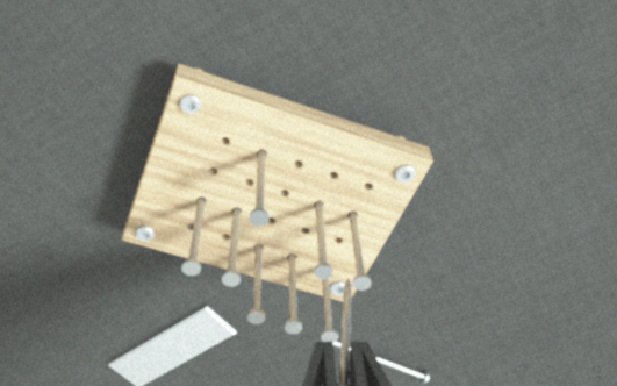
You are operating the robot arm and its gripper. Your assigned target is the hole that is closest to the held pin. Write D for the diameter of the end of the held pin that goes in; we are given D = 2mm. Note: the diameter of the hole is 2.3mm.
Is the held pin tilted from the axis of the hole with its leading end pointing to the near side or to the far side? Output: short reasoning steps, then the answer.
Leading end at (348, 278)
30 mm back along its center line: (344, 358)
If it were straight, that would be at (358, 369)
The difference has a component of 10.8 px to the near side
At about 3.0 px/mm, that's 10.8 / 3.0 = 3.6 mm
Its tail end leans asin(3.6 / 30) = 7° that way, so its leading end points to the far side
Answer: far side
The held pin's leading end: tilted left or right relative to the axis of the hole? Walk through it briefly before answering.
Leading end at (348, 278)
30 mm back along its center line: (344, 358)
If it were straight, that would be at (358, 369)
The difference has a component of 12.9 px left
At about 4.46 px/mm, that's 12.9 / 4.46 = 2.9 mm
Its tail end leans asin(2.9 / 30) = 6° that way, so its leading end points right
Answer: right
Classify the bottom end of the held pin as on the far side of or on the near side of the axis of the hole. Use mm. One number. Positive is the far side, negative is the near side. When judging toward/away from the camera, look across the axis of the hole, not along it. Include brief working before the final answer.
Leading end at (348, 278), hole at (338, 241)
Gap along the axis ≈ 14.8 mm
Pushed straight in, it lands at (344, 241)
Its miss has a component of 0.7 px to the far side
Scale that way ≈ 2.77 px/mm
Offset = 0.7 / 2.77 = 0.3 mm
Answer: 0.3
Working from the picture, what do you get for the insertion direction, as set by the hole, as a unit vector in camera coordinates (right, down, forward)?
[0.00, -0.56, 0.83]
